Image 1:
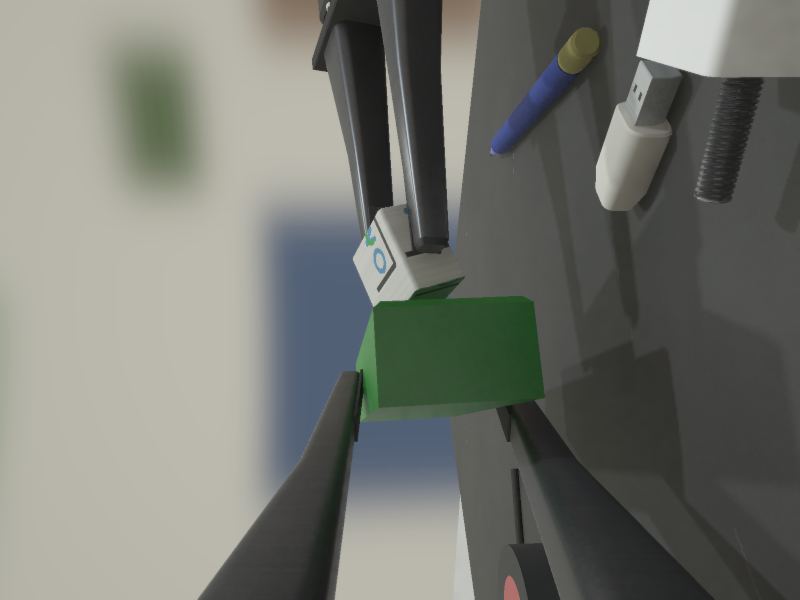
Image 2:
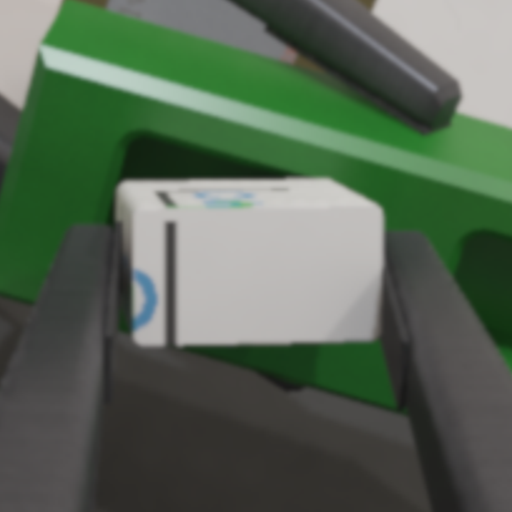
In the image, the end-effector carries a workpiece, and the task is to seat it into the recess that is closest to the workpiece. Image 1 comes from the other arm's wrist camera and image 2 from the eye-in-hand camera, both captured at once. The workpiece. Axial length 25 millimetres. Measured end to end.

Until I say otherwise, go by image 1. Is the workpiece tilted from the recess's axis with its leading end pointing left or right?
Right
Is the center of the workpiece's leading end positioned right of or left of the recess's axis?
Left
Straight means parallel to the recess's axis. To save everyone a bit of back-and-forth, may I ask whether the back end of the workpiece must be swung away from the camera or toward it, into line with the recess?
Toward
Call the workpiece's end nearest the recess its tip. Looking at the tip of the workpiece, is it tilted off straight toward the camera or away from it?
Toward
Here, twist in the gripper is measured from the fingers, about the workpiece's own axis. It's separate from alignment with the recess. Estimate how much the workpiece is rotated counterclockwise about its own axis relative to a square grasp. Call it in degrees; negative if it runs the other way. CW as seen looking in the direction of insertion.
+1
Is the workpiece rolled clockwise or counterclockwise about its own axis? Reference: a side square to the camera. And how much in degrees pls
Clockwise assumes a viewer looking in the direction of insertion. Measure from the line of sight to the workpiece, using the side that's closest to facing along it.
Counterclockwise, 29°
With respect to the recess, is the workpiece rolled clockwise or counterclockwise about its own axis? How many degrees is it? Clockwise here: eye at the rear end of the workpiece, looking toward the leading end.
Counterclockwise, 15°
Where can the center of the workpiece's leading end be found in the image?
(422, 305)
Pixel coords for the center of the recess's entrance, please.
(426, 322)
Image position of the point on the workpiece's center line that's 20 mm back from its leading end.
(394, 245)
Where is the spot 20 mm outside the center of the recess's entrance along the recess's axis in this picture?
(421, 253)
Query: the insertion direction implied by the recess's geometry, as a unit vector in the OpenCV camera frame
[0.06, 0.97, -0.23]
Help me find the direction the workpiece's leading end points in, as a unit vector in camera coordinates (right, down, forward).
[0.39, 0.87, -0.29]
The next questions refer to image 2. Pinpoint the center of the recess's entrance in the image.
(224, 229)
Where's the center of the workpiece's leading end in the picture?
(227, 241)
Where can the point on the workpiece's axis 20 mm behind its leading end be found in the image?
(251, 267)
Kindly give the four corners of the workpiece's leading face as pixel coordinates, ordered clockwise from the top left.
(116, 182), (335, 179), (335, 299), (116, 304)
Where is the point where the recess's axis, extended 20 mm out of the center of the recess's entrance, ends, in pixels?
(214, 298)
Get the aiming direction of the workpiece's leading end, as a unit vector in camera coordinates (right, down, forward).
[-0.10, -0.01, 1.00]
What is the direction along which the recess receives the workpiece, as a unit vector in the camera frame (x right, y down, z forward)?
[0.10, -0.29, 0.95]
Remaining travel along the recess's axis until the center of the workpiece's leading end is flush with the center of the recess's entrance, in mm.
4.9 mm
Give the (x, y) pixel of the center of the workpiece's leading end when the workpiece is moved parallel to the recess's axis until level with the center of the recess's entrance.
(229, 225)
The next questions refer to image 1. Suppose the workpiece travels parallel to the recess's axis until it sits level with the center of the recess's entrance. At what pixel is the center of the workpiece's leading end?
(423, 322)
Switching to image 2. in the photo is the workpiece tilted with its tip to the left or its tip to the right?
left
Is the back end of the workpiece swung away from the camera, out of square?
No
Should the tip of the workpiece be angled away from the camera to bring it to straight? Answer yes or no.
no
